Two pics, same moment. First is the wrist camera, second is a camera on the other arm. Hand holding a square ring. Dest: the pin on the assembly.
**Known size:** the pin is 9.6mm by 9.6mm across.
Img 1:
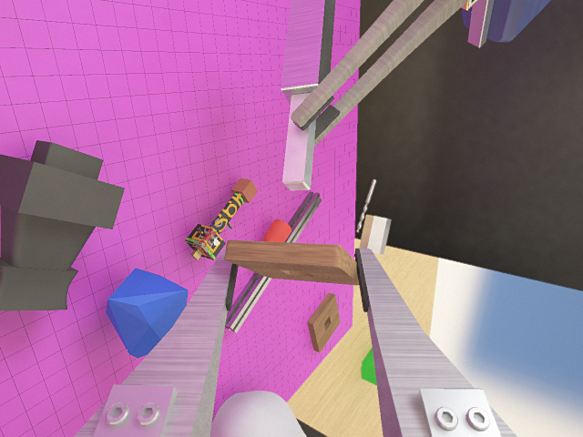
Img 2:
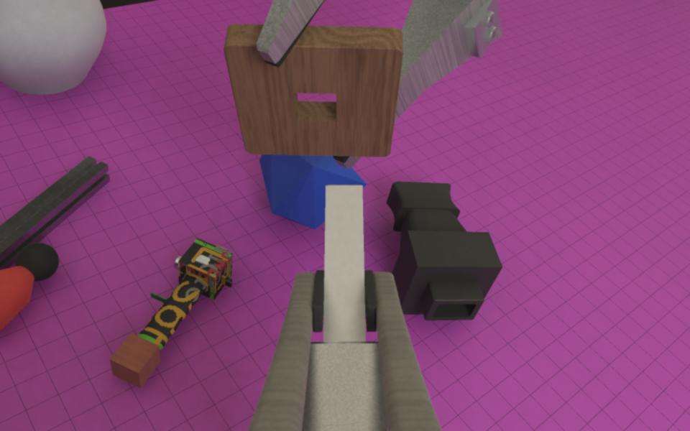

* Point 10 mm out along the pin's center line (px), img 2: (344, 162)
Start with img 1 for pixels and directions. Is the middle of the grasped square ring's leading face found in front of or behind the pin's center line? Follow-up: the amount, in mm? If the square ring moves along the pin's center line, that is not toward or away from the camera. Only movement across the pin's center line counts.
Behind, 7.3 mm
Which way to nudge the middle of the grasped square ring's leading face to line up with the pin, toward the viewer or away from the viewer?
Toward
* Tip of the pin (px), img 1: (296, 186)
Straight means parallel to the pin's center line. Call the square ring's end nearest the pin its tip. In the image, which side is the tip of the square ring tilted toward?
Right
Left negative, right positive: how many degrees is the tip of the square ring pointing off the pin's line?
2.0°
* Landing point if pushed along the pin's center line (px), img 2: (313, 190)
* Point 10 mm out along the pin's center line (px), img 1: (294, 209)
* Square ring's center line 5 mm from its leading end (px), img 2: (316, 94)
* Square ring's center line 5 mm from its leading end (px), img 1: (298, 266)
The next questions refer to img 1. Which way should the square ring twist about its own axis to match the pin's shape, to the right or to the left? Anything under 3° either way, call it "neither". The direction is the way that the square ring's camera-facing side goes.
neither
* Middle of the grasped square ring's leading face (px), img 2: (315, 107)
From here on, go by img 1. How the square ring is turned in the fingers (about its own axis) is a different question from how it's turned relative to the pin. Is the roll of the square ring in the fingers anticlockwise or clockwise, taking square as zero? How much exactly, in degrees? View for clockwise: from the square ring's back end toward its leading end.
Anticlockwise, 19.5°
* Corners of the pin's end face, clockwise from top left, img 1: (284, 183), (302, 183), (308, 190), (290, 190)
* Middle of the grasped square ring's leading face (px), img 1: (299, 255)
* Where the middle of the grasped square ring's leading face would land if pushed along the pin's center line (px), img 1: (305, 193)
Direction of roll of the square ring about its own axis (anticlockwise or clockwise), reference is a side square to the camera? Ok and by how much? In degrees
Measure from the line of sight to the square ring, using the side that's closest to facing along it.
Anticlockwise, 20.3°
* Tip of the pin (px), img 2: (344, 192)
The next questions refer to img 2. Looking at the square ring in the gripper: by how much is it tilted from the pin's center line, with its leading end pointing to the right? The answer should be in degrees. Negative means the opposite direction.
-1.3
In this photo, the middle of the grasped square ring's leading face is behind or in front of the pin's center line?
In front
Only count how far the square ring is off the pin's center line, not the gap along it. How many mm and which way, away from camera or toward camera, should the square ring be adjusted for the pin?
1.0 mm away from the camera.
